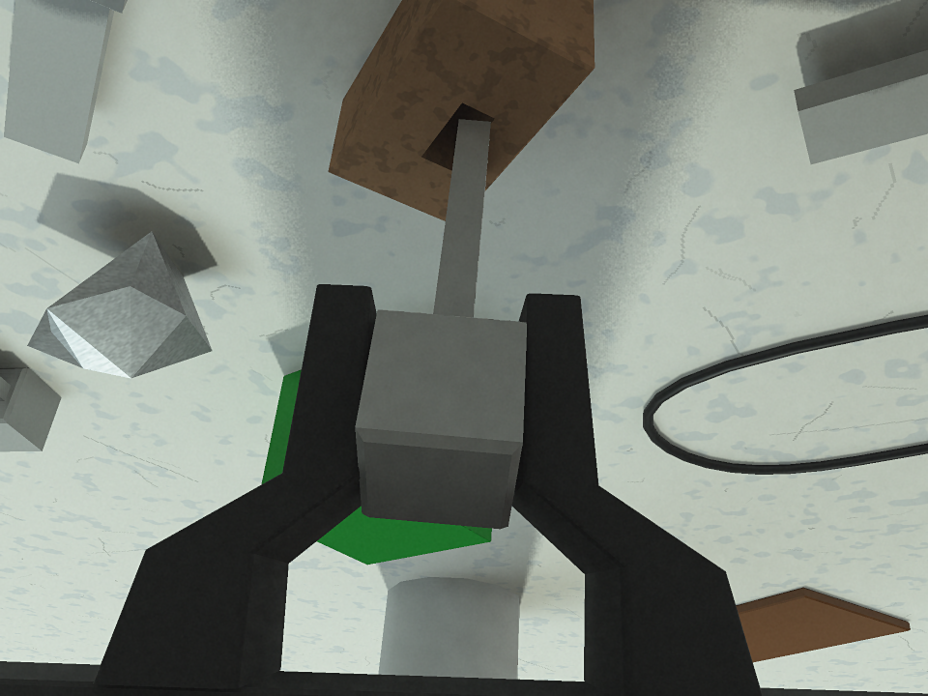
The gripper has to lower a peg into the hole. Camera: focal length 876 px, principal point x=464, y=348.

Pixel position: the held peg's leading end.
x=472, y=154
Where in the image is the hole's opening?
x=456, y=138
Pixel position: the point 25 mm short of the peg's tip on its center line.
x=460, y=265
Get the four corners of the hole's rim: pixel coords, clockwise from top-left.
x=462, y=102, x=494, y=118, x=452, y=171, x=421, y=157
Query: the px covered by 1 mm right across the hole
6.5
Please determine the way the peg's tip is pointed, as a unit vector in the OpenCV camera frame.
[0.07, -0.75, 0.66]
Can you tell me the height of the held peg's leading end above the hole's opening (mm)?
1 mm
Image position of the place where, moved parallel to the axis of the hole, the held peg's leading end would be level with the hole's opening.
x=473, y=149
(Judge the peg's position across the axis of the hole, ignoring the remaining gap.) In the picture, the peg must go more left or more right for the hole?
More left
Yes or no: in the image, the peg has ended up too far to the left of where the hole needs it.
No
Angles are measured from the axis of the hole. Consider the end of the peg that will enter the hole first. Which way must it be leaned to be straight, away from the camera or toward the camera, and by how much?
Toward the camera, 9°
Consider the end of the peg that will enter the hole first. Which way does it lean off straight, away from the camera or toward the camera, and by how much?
Away from the camera, 9°
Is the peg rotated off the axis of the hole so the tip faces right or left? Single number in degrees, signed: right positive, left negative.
+1
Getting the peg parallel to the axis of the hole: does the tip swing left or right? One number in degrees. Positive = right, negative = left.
-1
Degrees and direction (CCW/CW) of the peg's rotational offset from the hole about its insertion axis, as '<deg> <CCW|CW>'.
27 CCW
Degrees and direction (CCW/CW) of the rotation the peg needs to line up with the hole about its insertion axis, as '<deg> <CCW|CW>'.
27 CW
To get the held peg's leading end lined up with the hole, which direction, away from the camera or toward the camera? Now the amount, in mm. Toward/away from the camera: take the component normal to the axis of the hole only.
Toward, 2 mm
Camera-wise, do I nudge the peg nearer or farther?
nearer
